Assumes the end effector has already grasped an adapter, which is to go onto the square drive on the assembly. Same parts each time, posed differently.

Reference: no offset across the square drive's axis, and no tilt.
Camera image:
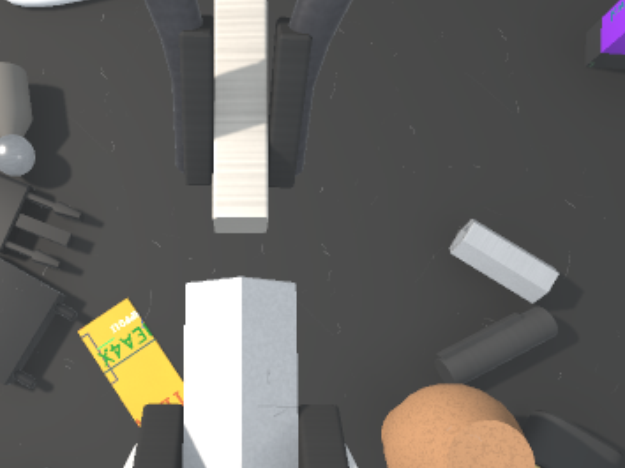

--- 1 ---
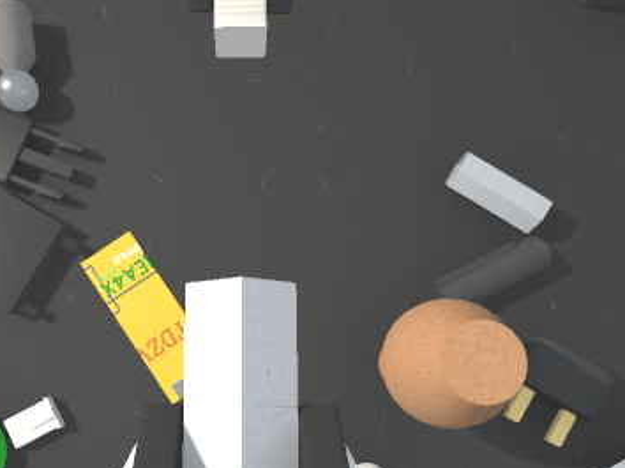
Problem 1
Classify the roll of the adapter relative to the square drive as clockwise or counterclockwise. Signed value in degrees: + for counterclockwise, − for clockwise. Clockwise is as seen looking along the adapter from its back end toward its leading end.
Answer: 0

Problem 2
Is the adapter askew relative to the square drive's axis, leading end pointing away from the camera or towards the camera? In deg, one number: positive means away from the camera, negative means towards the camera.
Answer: 0

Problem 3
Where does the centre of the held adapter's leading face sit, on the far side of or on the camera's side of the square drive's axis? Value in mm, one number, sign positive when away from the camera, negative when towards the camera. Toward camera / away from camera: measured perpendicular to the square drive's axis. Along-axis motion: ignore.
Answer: 0

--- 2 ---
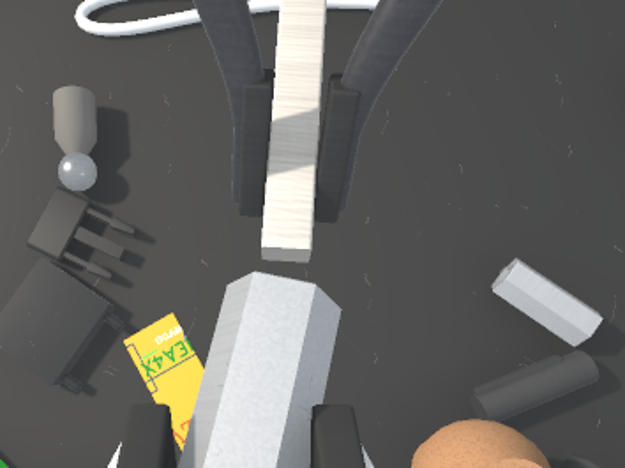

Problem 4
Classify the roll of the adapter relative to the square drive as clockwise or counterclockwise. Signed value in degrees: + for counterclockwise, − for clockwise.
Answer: -29

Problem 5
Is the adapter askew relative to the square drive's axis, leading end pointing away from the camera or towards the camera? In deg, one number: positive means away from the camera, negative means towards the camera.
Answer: 8

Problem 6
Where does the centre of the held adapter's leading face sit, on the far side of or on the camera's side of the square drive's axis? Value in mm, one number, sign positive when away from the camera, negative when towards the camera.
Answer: -7

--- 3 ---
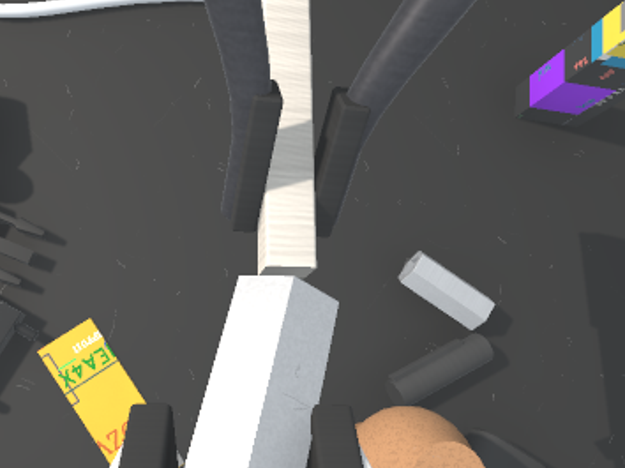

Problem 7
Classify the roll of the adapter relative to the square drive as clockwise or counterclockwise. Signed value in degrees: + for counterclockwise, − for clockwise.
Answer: 5

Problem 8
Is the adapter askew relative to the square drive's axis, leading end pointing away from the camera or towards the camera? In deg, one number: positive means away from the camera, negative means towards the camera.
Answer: 16

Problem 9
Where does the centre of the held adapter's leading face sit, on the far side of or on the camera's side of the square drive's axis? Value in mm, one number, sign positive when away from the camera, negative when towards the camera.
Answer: -1
